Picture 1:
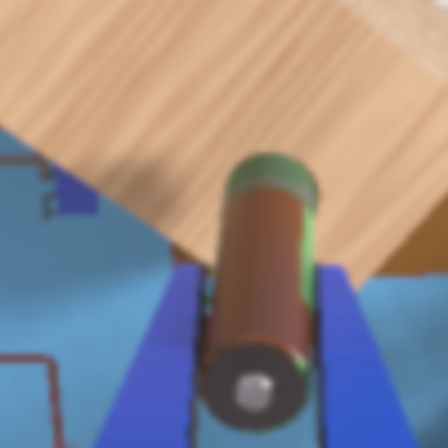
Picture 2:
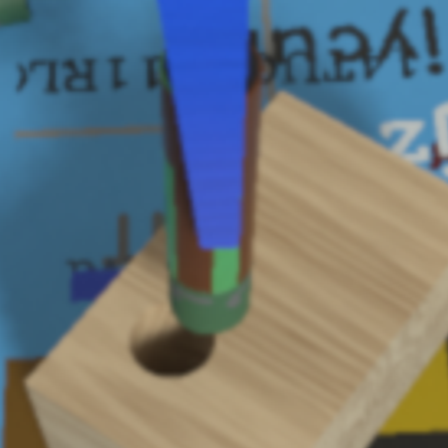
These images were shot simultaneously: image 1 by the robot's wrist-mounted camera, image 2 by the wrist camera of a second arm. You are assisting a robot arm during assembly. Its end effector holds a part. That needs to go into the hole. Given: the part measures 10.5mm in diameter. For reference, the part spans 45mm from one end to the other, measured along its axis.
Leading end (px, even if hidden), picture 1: (269, 192)
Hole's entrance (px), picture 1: (271, 197)
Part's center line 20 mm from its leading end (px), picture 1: (263, 270)
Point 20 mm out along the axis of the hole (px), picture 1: (270, 278)
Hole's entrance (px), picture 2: (172, 339)
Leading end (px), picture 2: (209, 301)
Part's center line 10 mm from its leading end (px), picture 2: (210, 257)
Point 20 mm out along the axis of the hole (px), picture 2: (161, 260)
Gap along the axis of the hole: 10 mm
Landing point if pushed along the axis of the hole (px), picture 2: (212, 336)
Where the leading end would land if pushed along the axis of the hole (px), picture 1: (269, 156)
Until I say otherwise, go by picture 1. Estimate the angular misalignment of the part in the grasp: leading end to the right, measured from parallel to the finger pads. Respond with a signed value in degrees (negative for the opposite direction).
1
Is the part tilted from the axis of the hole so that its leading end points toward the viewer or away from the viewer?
Away
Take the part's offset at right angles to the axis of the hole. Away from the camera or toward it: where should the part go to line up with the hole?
Away from it
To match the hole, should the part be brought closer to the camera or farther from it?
Farther
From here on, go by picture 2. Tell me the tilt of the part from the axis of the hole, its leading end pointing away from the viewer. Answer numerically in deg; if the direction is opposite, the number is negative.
-1
